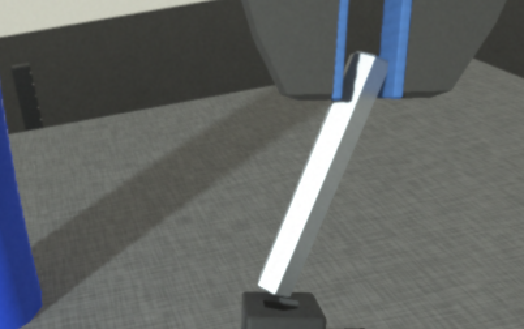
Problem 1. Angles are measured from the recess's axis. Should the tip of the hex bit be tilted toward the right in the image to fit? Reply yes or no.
yes
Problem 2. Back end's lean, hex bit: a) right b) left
a
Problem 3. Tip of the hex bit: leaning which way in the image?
Left
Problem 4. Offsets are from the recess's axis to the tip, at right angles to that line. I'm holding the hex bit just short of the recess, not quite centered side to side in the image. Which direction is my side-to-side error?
Leftward.
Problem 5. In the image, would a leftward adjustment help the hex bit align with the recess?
No
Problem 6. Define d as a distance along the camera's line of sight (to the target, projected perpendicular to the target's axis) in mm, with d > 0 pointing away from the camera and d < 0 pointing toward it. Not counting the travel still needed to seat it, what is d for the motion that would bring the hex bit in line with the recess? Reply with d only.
-3.7
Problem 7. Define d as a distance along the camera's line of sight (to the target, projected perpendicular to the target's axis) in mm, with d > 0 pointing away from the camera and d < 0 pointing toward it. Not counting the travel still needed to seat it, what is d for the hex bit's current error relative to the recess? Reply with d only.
3.7
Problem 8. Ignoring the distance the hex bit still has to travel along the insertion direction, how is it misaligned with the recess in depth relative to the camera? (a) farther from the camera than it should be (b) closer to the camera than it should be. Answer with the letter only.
a
